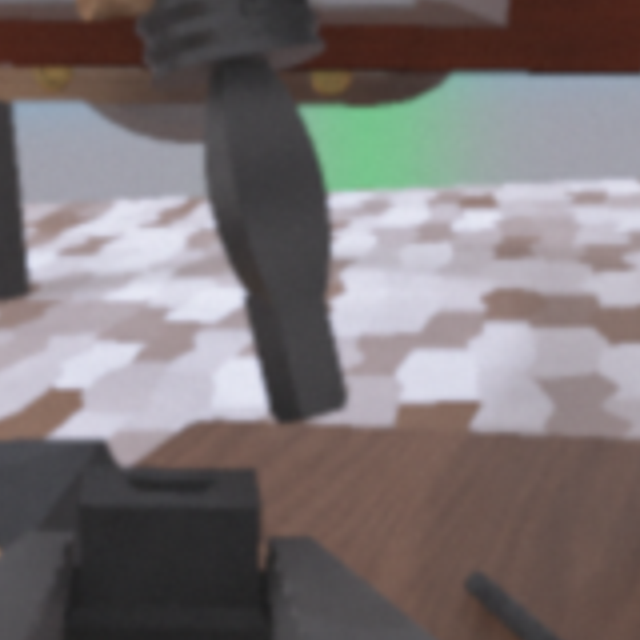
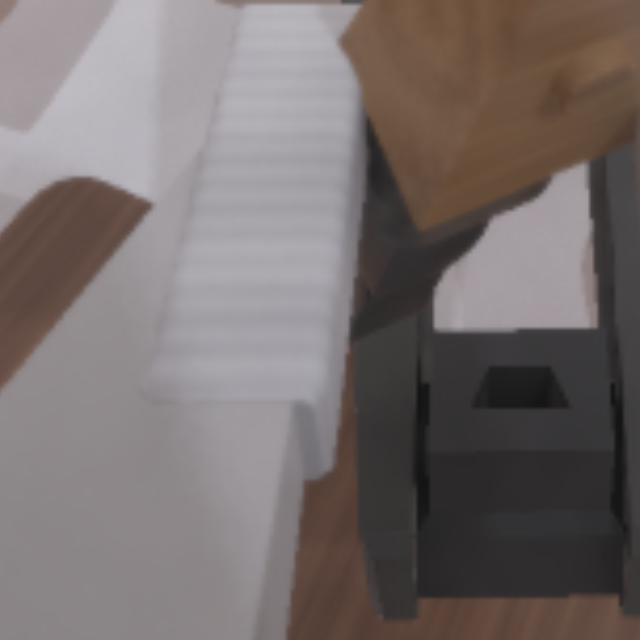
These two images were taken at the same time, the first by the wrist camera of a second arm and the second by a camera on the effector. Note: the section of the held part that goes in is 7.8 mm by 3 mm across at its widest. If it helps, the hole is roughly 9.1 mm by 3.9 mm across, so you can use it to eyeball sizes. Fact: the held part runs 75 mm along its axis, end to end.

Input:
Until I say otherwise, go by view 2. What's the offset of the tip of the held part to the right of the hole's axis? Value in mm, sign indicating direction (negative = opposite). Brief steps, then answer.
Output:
Tip at (375, 315), hole at (520, 387)
Gap along the axis ≈ 7.6 mm
Pushed straight in, it lands at (379, 365)
Its miss has a component of 139.8 px to the left
Scale that way ≈ 10.94 px/mm
Offset = 139.8 / 10.94 = 12.8 mm
Answer: -12.8

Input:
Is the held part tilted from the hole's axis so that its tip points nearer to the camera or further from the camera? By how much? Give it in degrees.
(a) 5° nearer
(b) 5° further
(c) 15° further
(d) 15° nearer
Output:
c

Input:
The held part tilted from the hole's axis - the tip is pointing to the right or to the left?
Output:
left

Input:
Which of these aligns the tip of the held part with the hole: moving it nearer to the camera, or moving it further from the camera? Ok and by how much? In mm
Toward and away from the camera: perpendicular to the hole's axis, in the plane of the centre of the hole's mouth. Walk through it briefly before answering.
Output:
View 2: tip at (375, 315), hole at (520, 387)
View 1: tip at (317, 415), hole at (170, 486)
Let g be the gap along the axis, d the offset away from view 2's camera, and s the offset to the right in view 2
s ≈ -12.8 mm
In view 2 it looks 5.4 mm out along the axis: 0.5 g + 0.86 d + 0.09 s = 5.4
In view 1 it looks 6.5 mm out along the axis: 0.95 g - 0.32 d - 0.02 s = 6.5
Solving: g = 7.6 mm, d = 3.2 mm
Answer: nearer, 3.2 mm

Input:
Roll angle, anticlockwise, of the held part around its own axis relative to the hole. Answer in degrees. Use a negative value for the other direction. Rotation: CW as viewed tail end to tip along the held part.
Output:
+29

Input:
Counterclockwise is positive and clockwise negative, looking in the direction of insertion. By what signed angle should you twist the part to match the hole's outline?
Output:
-29°

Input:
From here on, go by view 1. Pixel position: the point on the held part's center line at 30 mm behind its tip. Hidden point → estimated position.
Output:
(240, 76)

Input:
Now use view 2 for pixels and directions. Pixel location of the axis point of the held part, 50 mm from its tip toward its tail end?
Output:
(523, 25)

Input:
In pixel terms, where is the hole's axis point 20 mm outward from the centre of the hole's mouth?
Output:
(521, 248)

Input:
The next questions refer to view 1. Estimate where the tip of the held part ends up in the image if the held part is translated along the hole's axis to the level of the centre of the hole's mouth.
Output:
(313, 496)

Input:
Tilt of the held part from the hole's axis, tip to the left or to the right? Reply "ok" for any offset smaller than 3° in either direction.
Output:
right

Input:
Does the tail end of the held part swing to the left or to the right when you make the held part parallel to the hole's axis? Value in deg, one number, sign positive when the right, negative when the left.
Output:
+15
